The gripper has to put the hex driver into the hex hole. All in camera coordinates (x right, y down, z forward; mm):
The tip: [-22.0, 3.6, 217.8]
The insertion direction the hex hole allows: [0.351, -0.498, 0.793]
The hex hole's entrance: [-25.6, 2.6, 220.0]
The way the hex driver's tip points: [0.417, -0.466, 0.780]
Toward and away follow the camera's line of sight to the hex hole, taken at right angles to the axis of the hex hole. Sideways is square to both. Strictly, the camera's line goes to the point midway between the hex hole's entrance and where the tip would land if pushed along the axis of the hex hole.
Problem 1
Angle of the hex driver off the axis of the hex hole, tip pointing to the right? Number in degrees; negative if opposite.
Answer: 4
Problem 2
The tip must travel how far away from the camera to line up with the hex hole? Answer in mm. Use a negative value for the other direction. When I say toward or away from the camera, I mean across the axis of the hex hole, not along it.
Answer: 2.7
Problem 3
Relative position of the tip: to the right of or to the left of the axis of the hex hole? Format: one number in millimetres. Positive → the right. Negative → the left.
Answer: 3.3
